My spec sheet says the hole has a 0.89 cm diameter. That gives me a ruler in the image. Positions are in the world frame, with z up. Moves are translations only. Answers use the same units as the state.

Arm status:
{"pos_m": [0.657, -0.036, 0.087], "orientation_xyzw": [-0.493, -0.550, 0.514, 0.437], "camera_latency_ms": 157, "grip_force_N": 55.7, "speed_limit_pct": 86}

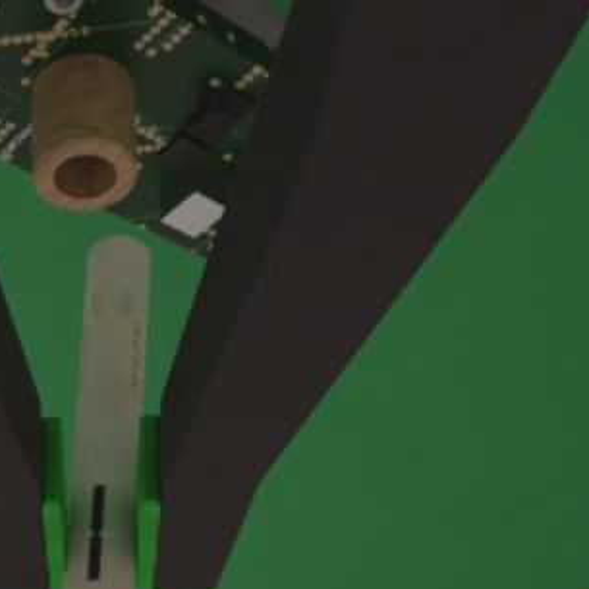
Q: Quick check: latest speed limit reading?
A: 86%
